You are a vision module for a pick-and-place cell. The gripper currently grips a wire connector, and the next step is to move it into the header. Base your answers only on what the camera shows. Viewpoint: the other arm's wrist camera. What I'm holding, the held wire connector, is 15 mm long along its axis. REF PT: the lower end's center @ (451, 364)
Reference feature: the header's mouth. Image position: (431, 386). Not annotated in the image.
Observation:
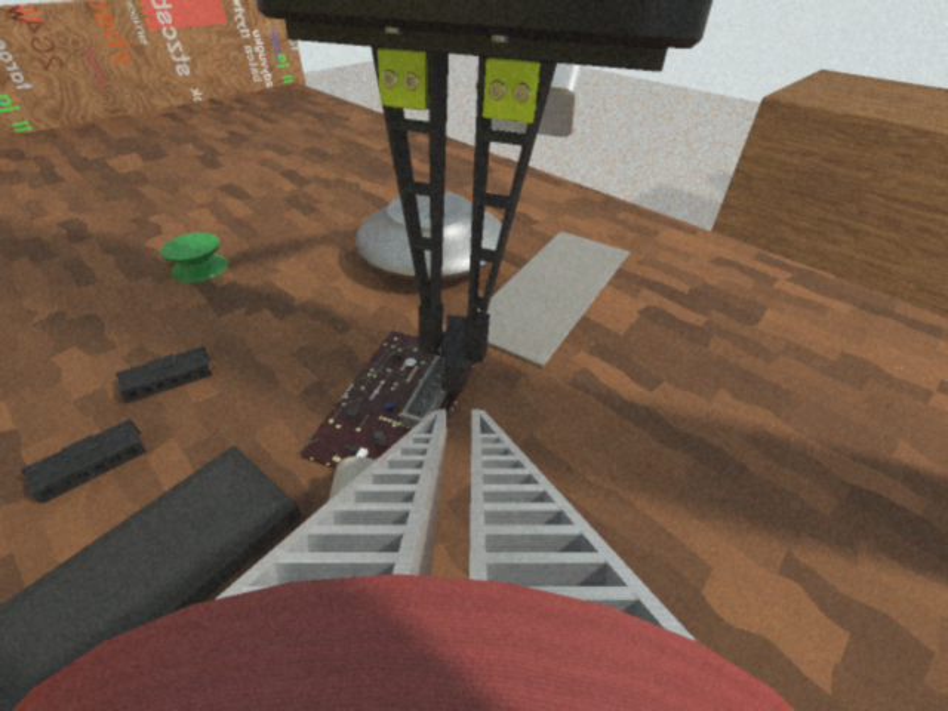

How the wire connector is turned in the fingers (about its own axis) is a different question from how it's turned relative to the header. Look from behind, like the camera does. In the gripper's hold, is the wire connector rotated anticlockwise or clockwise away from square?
It's rotated anticlockwise by 19.9 degrees.
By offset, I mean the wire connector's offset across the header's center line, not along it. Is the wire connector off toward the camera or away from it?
away
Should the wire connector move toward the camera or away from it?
toward
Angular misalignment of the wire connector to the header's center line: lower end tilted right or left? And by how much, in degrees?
Left, 8.3°
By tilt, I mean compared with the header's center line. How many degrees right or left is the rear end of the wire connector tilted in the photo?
8.3° right.
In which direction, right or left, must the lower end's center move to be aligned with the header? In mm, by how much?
Left, 10.1 mm
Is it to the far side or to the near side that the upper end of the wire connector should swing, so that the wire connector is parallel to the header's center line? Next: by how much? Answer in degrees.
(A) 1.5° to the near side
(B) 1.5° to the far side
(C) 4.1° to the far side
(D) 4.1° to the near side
D
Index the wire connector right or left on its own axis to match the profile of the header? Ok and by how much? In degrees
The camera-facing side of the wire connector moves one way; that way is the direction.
Left, 19.5°
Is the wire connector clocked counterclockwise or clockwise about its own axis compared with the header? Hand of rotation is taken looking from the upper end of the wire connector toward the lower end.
Counterclockwise
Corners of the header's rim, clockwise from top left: (438, 357), (454, 362), (423, 418), (405, 413)
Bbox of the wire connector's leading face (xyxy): [440, 340, 460, 392]
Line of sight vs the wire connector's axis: 51.2°
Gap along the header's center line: 8.8 mm
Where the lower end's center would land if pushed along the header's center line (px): (451, 377)
